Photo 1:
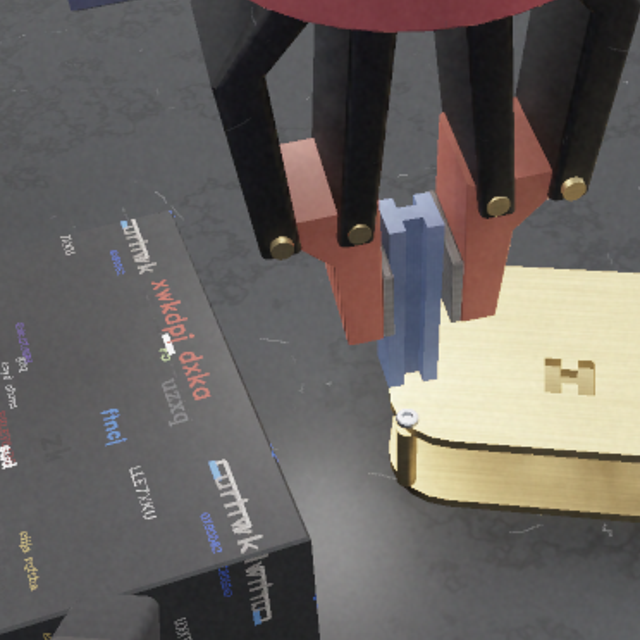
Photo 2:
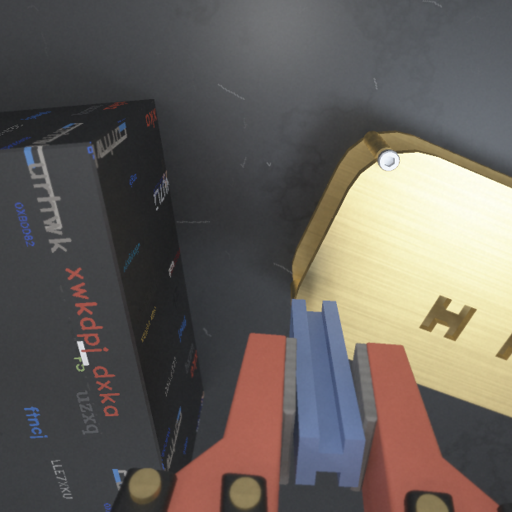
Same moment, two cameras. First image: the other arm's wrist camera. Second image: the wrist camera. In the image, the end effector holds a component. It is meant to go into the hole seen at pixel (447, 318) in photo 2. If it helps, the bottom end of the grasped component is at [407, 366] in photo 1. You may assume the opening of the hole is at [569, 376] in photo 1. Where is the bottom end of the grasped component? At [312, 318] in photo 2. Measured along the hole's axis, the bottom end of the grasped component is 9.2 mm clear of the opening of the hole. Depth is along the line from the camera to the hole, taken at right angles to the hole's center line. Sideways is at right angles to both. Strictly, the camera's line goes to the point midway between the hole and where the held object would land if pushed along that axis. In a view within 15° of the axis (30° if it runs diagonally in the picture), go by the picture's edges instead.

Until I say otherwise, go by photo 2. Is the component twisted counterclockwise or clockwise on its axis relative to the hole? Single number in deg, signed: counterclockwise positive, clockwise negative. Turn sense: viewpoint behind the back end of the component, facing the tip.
20
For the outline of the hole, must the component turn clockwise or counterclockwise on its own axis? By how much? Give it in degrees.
20° clockwise
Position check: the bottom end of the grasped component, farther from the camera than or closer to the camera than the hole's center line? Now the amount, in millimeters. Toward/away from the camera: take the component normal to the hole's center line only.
20 mm closer
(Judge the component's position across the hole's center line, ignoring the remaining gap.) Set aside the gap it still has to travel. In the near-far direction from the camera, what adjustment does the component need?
Move it farther from the camera.
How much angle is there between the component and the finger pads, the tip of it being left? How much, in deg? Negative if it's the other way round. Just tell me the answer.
3
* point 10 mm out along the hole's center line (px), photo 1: [575, 346]
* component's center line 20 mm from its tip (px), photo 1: [408, 302]
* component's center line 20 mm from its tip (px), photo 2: [318, 369]
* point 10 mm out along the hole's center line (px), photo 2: [460, 340]
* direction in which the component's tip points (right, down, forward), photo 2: [0.02, -0.36, 0.93]
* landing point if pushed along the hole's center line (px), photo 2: [310, 299]
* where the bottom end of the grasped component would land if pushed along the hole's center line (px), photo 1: [406, 393]
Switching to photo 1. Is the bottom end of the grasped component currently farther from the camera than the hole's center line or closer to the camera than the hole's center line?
closer
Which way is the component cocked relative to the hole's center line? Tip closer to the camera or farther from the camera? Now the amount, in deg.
0°
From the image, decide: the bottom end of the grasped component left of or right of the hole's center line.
left
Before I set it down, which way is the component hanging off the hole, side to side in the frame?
Left
